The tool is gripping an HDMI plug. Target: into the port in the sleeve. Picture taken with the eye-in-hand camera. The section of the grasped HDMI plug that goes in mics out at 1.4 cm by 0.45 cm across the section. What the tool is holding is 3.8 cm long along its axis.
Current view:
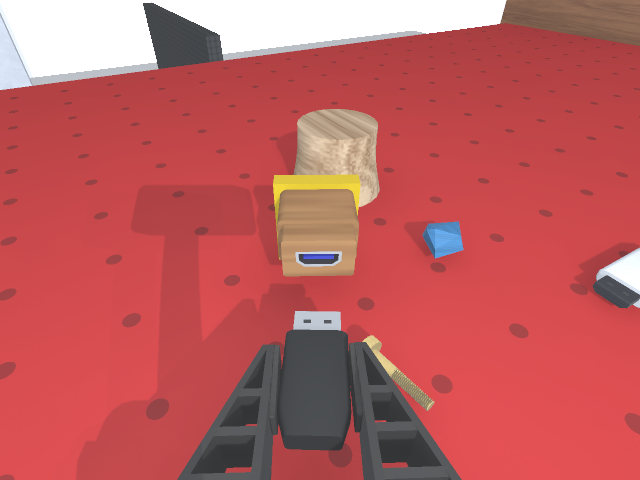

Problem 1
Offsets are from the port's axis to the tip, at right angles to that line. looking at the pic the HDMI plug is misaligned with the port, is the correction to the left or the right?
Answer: to the right

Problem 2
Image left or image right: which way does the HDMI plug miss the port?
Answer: Image left

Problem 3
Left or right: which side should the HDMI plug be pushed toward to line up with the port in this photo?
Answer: right

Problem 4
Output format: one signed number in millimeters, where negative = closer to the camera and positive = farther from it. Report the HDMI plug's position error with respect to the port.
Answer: 1

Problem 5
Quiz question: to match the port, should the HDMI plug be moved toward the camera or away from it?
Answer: Toward it

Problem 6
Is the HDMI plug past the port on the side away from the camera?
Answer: Yes

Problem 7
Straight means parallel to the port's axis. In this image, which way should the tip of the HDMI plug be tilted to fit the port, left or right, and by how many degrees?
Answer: Left, 3 degrees

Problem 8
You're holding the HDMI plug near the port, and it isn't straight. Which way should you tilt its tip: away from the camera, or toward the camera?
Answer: toward
